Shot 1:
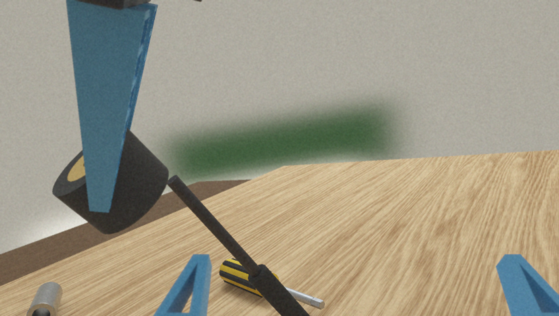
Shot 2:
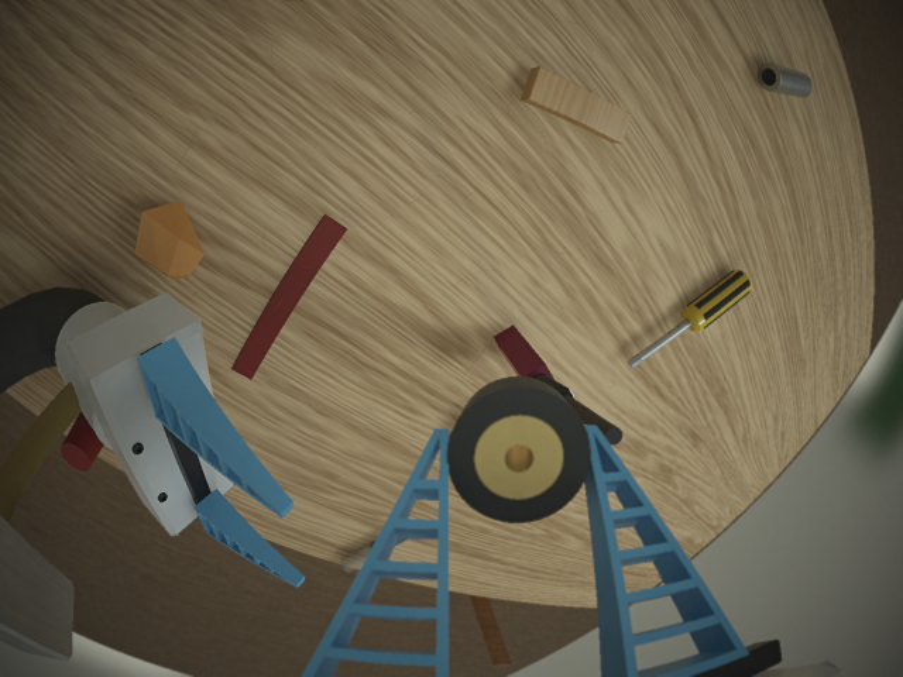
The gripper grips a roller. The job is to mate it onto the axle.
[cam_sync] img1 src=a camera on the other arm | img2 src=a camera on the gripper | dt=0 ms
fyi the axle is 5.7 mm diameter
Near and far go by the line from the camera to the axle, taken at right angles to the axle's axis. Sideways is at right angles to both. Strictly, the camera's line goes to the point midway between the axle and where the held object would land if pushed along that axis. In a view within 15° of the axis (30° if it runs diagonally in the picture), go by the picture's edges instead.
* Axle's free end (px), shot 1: [171, 179]
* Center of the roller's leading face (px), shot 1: [135, 199]
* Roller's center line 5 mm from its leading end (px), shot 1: [124, 190]
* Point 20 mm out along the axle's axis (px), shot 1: [140, 144]
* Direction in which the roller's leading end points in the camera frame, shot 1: [0.51, 0.68, 0.53]
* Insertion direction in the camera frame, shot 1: [0.53, 0.73, 0.43]
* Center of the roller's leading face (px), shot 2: [516, 434]
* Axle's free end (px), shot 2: [614, 436]
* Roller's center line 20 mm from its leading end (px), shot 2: [519, 458]
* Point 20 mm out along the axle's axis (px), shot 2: [641, 455]
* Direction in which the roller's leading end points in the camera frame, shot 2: [0.13, -0.02, 0.99]
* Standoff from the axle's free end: 13 mm
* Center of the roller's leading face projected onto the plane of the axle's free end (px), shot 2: [510, 422]
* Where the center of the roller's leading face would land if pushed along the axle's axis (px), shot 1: [160, 224]

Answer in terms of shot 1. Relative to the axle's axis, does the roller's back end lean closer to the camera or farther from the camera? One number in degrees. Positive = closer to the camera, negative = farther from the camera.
6

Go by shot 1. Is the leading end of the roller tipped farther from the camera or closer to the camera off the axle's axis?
Farther

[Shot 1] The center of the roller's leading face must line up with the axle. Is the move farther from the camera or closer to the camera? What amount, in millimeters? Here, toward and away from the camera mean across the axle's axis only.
Farther, 29 mm

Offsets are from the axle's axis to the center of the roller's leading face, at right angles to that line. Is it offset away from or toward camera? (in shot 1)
Toward
